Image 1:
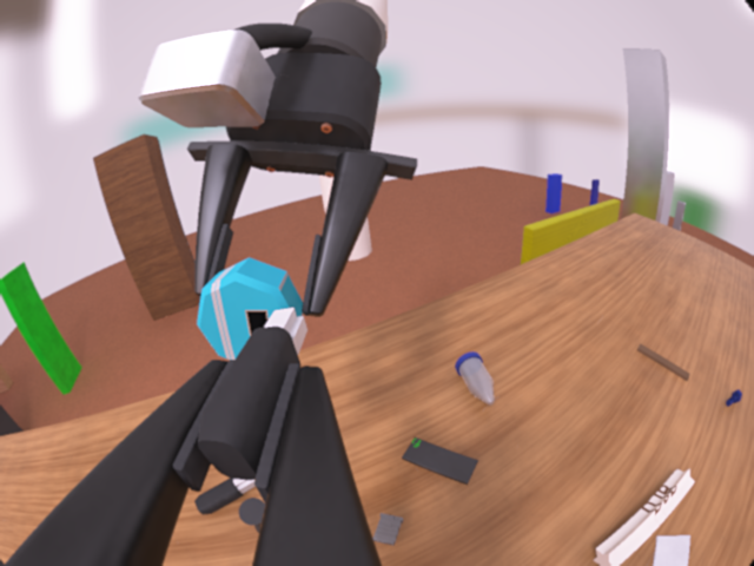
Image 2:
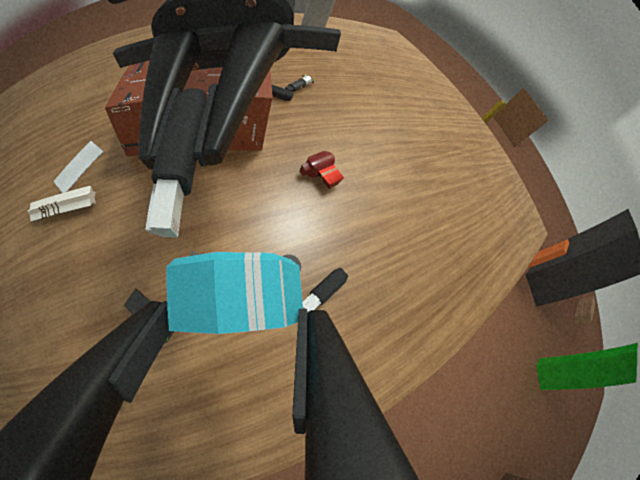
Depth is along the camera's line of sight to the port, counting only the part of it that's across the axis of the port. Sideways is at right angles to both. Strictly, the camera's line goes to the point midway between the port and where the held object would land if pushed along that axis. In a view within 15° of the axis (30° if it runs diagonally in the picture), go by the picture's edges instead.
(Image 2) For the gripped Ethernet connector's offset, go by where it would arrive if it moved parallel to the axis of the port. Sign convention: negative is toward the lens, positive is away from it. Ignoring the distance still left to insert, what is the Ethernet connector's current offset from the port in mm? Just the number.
-1

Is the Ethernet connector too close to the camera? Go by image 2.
Yes.

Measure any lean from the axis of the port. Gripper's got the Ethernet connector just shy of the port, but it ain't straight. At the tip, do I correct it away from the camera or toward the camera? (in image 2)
Toward

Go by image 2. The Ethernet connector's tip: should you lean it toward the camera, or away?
toward

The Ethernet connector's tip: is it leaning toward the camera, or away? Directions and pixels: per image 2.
away

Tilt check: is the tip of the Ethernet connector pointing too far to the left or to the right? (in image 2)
left

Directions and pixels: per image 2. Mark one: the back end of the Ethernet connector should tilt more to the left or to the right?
left

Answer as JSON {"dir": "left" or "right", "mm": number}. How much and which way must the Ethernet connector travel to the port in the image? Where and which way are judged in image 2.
{"dir": "right", "mm": 15}
